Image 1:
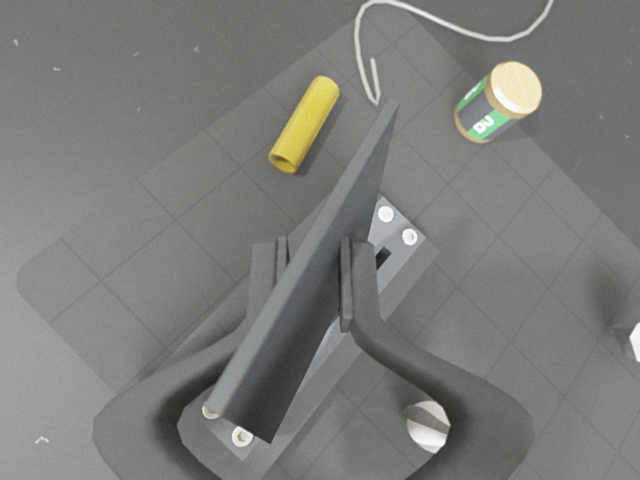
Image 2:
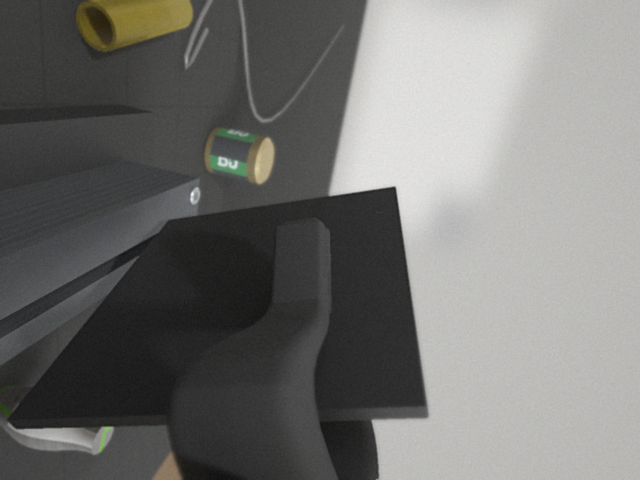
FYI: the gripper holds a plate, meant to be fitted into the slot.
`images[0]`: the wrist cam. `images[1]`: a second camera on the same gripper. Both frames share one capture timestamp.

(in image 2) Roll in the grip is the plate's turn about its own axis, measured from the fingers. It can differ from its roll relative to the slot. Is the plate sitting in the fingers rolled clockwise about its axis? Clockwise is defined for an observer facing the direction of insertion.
yes
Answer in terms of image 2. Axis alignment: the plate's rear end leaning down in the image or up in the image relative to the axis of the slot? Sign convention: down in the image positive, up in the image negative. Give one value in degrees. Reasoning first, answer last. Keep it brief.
Leading end at [113, 295]
50 mm back along its center line: [306, 274]
If it were straight, that would be at [304, 352]
The difference has a component of 74.1 px up in the image
At about 4.49 px/mm, that's 74.1 / 4.49 = 16.5 mm
Its rear end leans asin(16.5 / 50) = 19° that way, so its leading end points down in the image
So: -19
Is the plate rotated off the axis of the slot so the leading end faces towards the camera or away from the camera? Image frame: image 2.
away
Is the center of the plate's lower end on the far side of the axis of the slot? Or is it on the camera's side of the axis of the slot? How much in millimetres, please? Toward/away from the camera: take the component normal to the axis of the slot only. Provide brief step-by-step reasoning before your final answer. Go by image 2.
Image 2: leading end at [113, 295], slot at [106, 268]
Image 1: leading end at [318, 338], slot at [330, 316]
Let g be the gap along the axis, d the offset away from image 2's camera, and s the offset downward in image 2
s ≈ 6.0 mm
In image 2 it looks 3.7 mm out along the axis: 0.83 g + 0.56 d - 0.02 s = 3.7
In image 1 it looks -5.0 mm out along the axis: 0.27 g + 0.96 d + 0.06 s = -5.0
Solving: g = 10.3 mm, d = -8.5 mm
So: 8.5 mm to the camera's side
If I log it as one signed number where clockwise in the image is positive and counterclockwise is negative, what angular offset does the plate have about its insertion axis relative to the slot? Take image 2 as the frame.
-13°
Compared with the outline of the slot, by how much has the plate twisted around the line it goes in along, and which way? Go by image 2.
Anticlockwise, 13°.
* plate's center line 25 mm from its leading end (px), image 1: [319, 312]
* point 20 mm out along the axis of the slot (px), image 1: [347, 314]
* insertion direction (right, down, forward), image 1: [-0.23, 0.22, 0.95]
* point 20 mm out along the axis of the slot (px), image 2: [171, 287]
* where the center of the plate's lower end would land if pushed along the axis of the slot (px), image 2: [76, 284]
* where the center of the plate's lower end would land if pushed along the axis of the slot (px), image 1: [311, 337]
